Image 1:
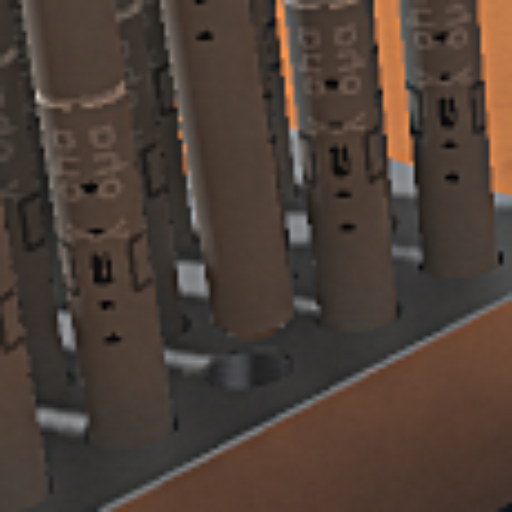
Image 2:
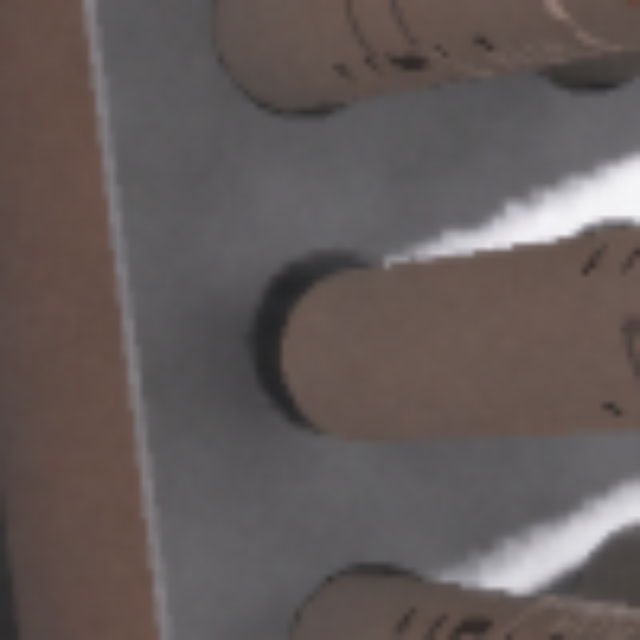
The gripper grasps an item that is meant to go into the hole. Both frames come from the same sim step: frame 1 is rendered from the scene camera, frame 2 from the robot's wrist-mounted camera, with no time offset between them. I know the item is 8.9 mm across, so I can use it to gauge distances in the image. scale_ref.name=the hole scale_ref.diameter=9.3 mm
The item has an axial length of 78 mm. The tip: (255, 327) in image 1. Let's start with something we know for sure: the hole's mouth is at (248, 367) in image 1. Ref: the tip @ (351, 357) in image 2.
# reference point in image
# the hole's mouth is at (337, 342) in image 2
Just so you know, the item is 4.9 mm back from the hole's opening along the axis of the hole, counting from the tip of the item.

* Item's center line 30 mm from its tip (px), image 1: (215, 67)
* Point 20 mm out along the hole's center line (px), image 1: (226, 197)
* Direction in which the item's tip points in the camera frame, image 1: [0.05, 0.86, 0.51]
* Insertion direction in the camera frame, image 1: [0.02, 0.87, 0.49]
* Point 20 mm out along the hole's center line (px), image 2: (495, 339)
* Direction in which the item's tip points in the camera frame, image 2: [-0.49, 0.01, 0.87]
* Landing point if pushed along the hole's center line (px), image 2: (315, 357)
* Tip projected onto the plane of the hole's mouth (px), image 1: (260, 368)
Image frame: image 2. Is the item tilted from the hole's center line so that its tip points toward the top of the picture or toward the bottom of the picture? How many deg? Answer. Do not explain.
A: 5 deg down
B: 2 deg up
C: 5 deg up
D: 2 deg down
D
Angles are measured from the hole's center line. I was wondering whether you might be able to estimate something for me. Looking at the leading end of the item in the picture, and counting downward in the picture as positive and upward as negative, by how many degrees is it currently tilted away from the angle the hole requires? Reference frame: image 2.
+2°
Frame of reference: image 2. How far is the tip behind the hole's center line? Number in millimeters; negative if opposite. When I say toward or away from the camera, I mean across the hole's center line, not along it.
-1.2
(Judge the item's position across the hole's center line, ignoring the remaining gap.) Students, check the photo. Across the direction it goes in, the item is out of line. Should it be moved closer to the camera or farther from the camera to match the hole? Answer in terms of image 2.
Farther
